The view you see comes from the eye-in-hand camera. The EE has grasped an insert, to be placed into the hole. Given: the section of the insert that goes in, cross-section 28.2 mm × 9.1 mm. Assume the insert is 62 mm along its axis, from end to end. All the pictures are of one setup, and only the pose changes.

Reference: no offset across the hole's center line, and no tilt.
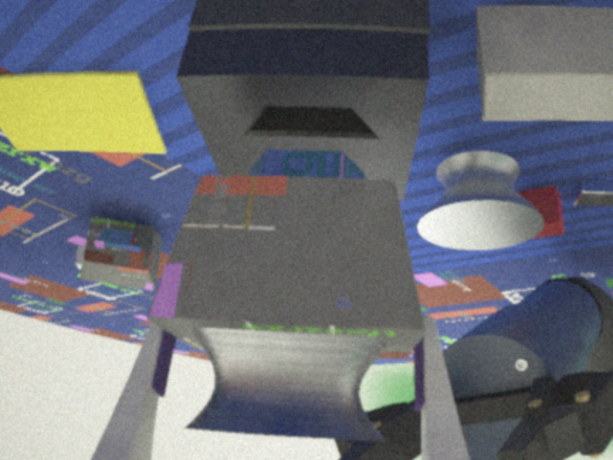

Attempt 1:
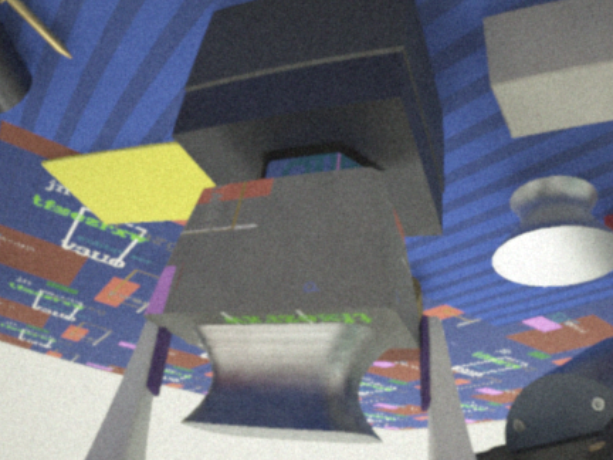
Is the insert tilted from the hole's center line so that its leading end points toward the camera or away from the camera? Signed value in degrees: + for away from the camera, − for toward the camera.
0

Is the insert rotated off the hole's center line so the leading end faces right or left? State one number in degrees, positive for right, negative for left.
0
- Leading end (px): (310, 167)
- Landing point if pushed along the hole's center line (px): (311, 161)
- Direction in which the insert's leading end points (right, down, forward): [0.05, -0.92, 0.39]

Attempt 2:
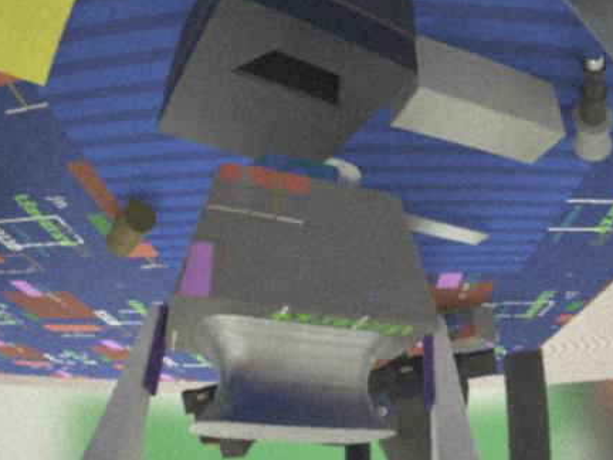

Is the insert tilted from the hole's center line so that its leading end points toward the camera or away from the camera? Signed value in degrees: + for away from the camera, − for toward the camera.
2
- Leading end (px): (298, 169)
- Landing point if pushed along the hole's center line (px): (304, 82)
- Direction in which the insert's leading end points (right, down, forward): [-0.04, -0.91, 0.41]

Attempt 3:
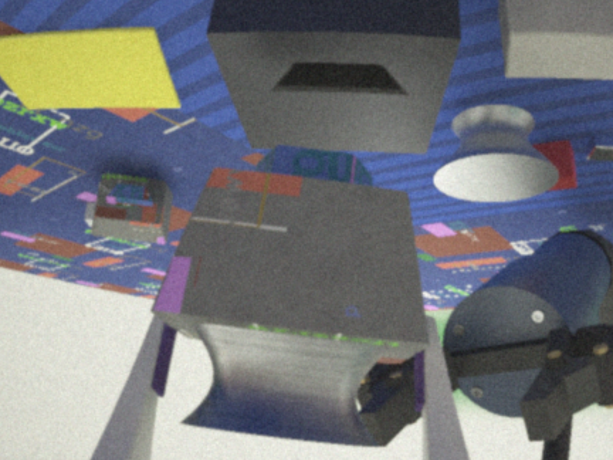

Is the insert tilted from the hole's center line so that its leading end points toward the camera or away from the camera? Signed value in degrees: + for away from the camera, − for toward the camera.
4

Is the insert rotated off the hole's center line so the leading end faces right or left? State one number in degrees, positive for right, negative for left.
4
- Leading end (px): (315, 158)
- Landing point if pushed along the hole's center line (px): (321, 82)
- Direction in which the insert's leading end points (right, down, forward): [0.09, -0.96, 0.27]

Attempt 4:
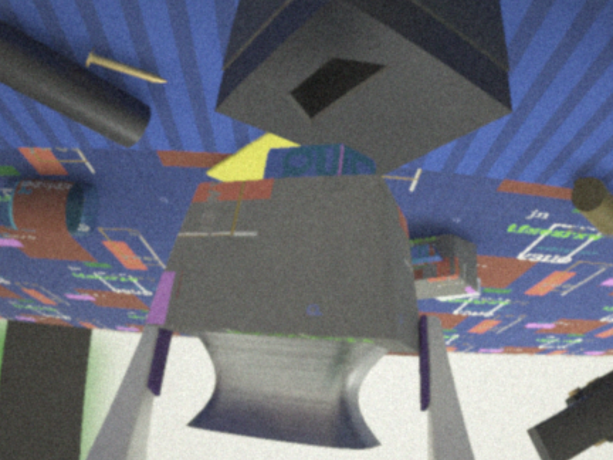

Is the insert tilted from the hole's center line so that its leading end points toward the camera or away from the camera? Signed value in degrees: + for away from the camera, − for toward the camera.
-5

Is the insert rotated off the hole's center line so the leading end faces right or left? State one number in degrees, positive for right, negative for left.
2
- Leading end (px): (311, 153)
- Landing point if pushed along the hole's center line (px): (319, 78)
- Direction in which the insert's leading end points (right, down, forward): [0.07, -0.97, 0.22]

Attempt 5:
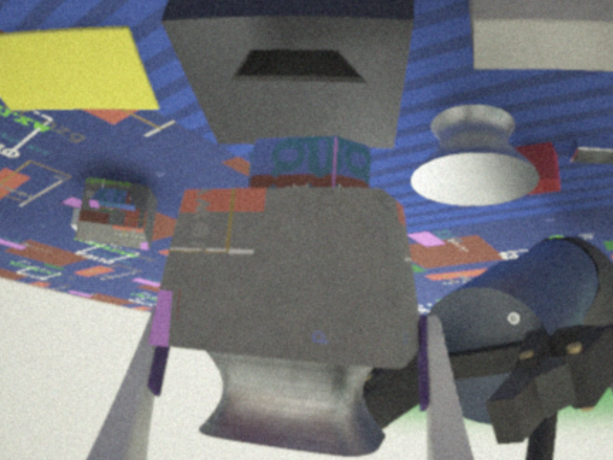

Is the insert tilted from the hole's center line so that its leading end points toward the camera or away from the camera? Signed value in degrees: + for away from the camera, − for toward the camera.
-15

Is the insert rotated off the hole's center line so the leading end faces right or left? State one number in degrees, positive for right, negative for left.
-2
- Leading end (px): (302, 141)
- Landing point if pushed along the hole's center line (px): (311, 53)
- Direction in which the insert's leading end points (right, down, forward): [0.04, -1.00, -0.02]

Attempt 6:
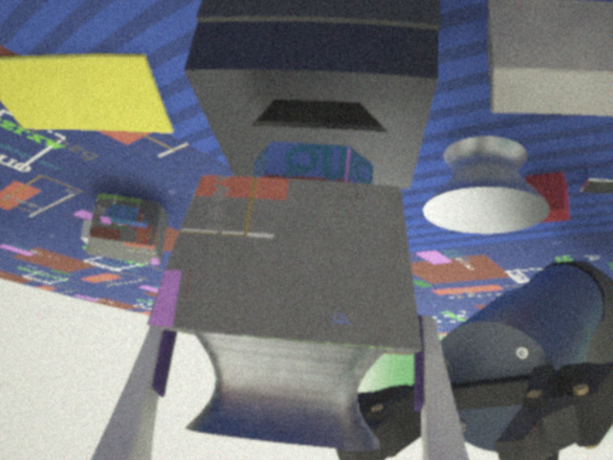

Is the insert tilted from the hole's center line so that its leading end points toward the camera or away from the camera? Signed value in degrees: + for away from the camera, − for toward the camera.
-4

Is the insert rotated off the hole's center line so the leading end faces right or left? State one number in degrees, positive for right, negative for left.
1
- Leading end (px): (311, 151)
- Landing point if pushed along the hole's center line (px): (317, 105)
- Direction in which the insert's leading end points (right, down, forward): [0.07, -0.98, 0.17]

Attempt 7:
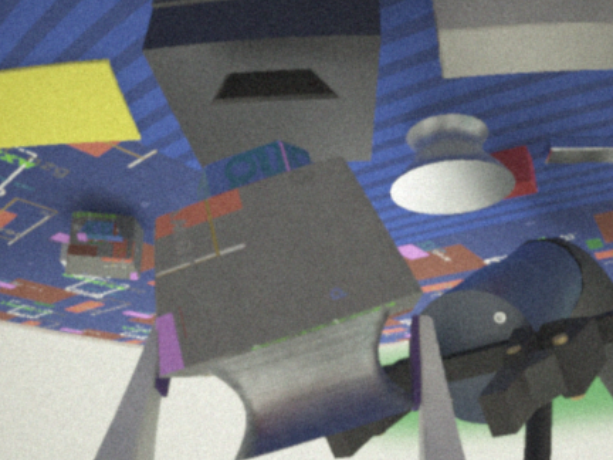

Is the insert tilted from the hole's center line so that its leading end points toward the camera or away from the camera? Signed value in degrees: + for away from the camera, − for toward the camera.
-2

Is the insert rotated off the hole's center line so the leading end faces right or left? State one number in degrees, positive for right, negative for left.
-17
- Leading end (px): (246, 159)
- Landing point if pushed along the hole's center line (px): (252, 78)
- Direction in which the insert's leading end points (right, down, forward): [-0.32, -0.94, 0.16]
